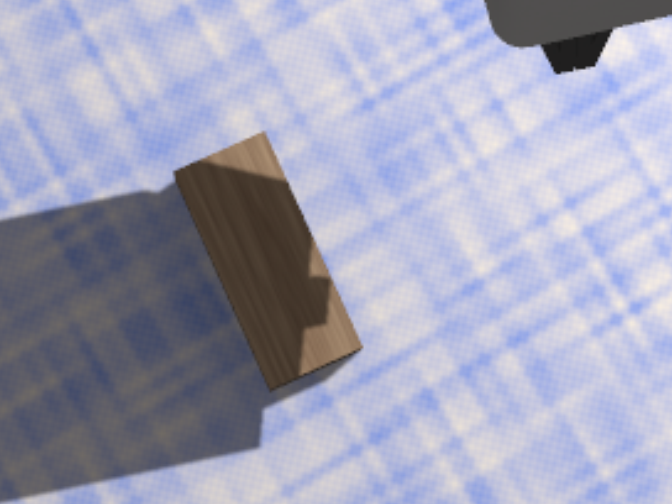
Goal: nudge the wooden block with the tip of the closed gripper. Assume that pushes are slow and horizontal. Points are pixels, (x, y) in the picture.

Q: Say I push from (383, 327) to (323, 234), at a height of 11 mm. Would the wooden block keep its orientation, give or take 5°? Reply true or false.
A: true
